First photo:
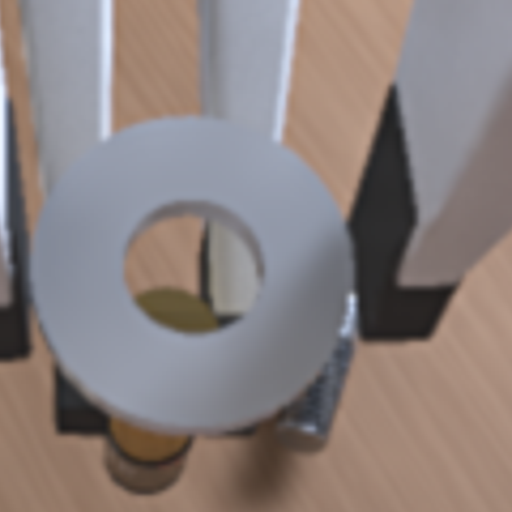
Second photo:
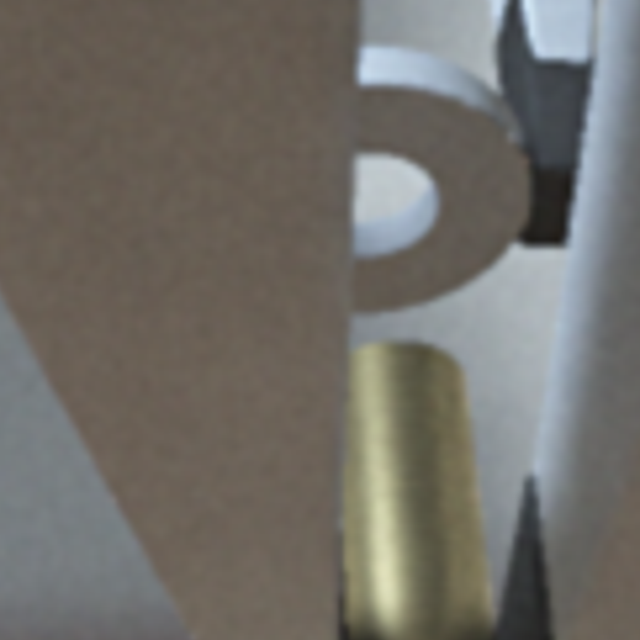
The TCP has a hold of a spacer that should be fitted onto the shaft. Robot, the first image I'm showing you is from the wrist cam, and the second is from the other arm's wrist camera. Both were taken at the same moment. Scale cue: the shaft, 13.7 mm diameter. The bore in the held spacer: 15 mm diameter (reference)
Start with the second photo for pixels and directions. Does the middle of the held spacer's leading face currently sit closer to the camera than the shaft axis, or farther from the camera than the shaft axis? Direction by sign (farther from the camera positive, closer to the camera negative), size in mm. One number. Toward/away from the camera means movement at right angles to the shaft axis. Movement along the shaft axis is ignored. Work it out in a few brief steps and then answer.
The second photo: leading end at (365, 207), shaft at (395, 387)
The first photo: leading end at (189, 280), shaft at (166, 339)
Let g be the gap along the axis, d the offset away from the second photo's camera, and s the offset to the right in the second photo
s ≈ -1.5 mm
In the second photo it looks 18.9 mm out along the axis: 0.76 g - 0.64 d = 18.9
In the first photo it looks 6.7 mm out along the axis: 0.23 g - 0.97 d - 0.09 s = 6.7
Solving: g = 24.0 mm, d = -1.1 mm
So: -1.1
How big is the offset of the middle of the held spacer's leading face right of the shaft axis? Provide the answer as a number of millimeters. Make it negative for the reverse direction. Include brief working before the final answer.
Leading end at (365, 207), shaft at (395, 387)
Gap along the axis ≈ 23.8 mm
Pushed straight on, it lands at (379, 381)
Its miss has a component of 15.5 px left
Scale that way ≈ 10.58 px/mm
Offset = 15.5 / 10.58 = 1.5 mm
So: -1.5
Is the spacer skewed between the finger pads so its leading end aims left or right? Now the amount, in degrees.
right, 1°
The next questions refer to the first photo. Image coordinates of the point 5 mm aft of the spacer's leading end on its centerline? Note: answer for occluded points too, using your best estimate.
(193, 267)
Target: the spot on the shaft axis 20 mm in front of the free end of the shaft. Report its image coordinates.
(173, 298)
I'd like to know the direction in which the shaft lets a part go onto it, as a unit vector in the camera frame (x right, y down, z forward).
[-0.02, 0.29, 0.96]
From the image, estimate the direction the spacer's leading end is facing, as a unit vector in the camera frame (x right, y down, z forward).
[-0.04, 0.31, 0.95]
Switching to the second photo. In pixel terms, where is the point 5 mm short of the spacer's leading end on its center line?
(362, 174)
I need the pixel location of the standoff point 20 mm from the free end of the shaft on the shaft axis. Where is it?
(383, 239)
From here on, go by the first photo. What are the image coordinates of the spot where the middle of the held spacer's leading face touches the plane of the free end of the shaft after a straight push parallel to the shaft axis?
(178, 331)
